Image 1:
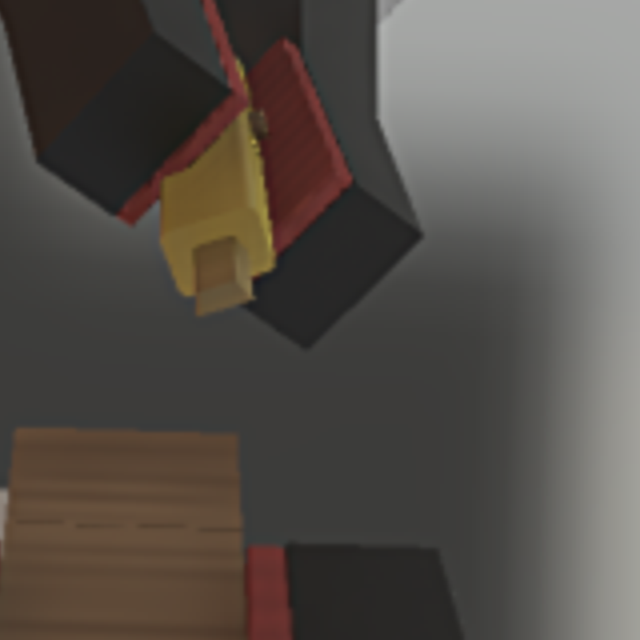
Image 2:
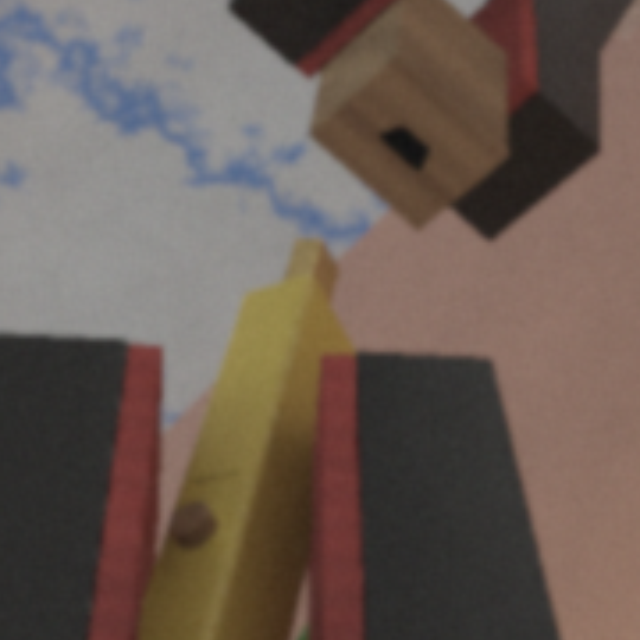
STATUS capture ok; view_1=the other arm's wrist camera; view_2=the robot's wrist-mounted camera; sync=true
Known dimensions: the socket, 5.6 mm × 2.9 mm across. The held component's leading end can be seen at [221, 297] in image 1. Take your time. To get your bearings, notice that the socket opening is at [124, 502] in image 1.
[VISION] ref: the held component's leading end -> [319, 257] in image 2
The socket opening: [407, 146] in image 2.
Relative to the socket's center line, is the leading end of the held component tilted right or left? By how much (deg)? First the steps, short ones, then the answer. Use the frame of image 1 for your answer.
Leading end at [221, 297]
30 mm back along its center line: [211, 162]
If it were straight, that would be at [214, 128]
The difference has a component of 2.9 px left
At about 10.37 px/mm, that's 2.9 / 10.37 = 0.3 mm
Its rear end leans asin(0.3 / 30) = 1° that way, so its leading end points right
=> right, 1 deg
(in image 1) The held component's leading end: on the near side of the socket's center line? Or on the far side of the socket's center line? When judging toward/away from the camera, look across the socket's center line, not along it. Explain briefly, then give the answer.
Image 1: leading end at [221, 297], socket at [124, 502]
Image 2: leading end at [319, 257], socket at [407, 146]
Let g be the gap along the axis, d the offset away from image 1's camera, and s the offset to the right in image 1
s ≈ 7.5 mm
In image 1 it looks 17.1 mm out along the axis: 0.62 g - 0.78 d + 0.03 s = 17.1
In image 2 it looks 9.9 mm out along the axis: 0.47 g + 0.65 d - 0.59 s = 9.9
Solving: g = 28.8 mm, d = 1.2 mm
=> far side
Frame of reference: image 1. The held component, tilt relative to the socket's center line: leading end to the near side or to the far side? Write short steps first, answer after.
Leading end at [221, 297]
30 mm back along its center line: [211, 162]
If it were straight, that would be at [214, 128]
The difference has a component of 32.8 px to the far side
At about 9.13 px/mm, that's 32.8 / 9.13 = 3.6 mm
Its rear end leans asin(3.6 / 30) = 7° that way, so its leading end points to the near side
=> near side
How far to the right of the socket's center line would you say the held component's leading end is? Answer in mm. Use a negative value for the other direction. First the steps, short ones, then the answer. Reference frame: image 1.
Leading end at [221, 297], socket at [124, 502]
Gap along the axis ≈ 28.7 mm
Pushed straight in, it lands at [230, 516]
Its miss has a component of 106.2 px right
Scale that way ≈ 14.19 px/mm
Offset = 106.2 / 14.19 = 7.5 mm
=> 7.5
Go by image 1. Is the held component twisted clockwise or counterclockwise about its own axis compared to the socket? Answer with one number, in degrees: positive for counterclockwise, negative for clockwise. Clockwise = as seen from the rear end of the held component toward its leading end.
-21
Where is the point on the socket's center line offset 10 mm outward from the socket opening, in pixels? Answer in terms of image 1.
[126, 418]
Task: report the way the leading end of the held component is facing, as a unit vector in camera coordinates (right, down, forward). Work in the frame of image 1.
[-0.02, 0.39, -0.92]
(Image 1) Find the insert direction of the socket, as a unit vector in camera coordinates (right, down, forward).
[-0.02, 0.50, -0.87]
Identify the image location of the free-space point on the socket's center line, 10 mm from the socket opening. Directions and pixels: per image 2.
[402, 196]
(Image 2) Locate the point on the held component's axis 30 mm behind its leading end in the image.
[246, 517]
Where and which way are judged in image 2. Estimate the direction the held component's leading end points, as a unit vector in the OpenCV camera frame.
[0.19, -0.49, 0.85]
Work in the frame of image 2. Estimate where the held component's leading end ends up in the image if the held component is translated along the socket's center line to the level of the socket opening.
[345, 102]
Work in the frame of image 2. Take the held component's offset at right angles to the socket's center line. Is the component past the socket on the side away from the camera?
No
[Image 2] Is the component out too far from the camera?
No
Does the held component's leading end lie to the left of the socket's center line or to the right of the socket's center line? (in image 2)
left
